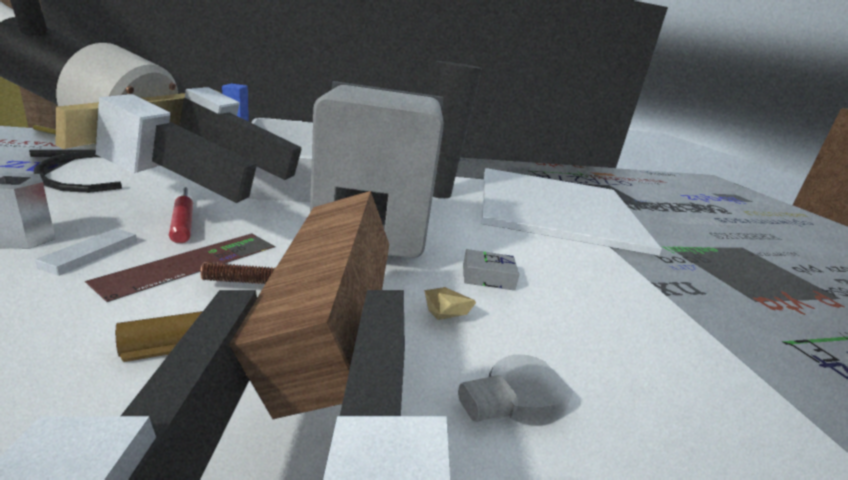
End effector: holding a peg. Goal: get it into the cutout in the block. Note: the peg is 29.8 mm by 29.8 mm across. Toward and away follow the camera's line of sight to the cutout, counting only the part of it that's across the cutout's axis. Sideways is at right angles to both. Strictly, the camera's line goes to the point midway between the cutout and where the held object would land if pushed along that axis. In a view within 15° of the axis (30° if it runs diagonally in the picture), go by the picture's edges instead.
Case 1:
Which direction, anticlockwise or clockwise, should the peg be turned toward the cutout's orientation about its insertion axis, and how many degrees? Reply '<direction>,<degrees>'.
clockwise,24

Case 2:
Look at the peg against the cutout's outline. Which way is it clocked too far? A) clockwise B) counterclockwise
B

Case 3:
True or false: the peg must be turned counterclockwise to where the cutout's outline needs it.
False

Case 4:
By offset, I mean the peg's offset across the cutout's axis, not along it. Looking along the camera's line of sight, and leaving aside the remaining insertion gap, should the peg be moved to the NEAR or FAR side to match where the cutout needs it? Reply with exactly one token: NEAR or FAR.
FAR

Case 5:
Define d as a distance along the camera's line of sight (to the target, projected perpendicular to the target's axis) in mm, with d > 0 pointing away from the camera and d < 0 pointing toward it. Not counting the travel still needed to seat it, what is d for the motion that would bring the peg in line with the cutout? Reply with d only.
8.0

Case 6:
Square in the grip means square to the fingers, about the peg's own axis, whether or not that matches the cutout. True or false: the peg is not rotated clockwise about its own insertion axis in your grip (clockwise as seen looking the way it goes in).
True

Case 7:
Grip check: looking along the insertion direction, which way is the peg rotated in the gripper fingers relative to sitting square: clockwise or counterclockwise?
Counterclockwise
